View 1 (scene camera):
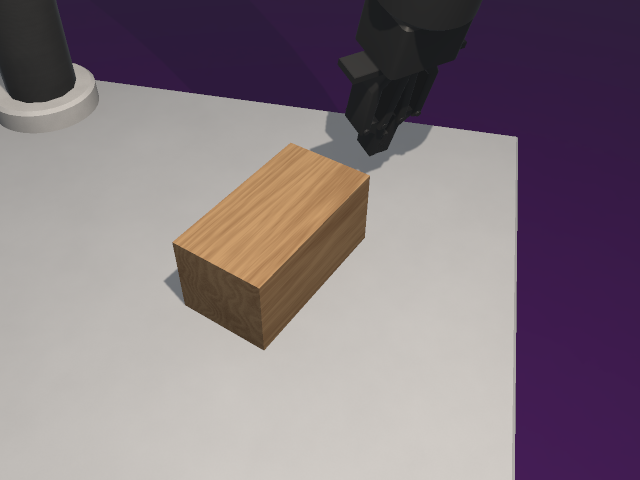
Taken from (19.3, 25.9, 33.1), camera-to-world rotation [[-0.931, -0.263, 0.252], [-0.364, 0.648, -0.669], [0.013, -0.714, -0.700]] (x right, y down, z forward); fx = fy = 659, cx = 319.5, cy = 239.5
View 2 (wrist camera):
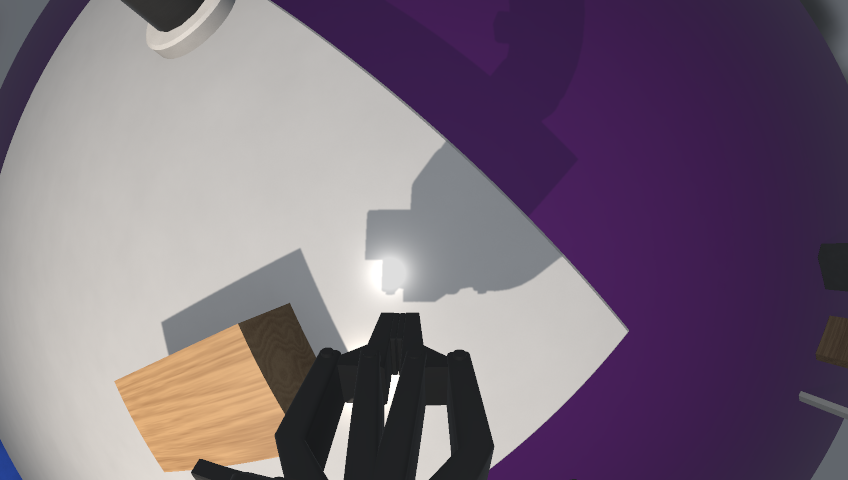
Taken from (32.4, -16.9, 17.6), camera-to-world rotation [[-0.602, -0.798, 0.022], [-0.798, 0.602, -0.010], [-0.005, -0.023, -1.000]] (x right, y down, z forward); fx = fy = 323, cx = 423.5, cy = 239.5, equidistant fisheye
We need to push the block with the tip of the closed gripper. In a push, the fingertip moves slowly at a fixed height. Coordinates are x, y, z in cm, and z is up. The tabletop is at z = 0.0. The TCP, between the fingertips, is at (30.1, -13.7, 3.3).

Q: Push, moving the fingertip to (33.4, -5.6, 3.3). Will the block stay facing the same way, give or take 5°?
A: No

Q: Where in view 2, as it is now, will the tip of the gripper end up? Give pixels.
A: (240, 361)

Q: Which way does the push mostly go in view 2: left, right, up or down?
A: left

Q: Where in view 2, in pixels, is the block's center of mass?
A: (217, 395)

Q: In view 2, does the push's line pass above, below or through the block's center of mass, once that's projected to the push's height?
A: Above it

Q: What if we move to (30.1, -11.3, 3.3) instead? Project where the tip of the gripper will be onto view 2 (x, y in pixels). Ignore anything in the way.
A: (358, 359)

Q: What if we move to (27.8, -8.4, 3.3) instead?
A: (346, 421)

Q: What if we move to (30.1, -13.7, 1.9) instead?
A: (402, 322)

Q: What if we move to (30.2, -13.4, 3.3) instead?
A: (394, 332)

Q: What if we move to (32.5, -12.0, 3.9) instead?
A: (336, 313)

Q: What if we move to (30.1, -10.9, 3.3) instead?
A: (352, 363)

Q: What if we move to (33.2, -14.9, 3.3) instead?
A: (379, 259)
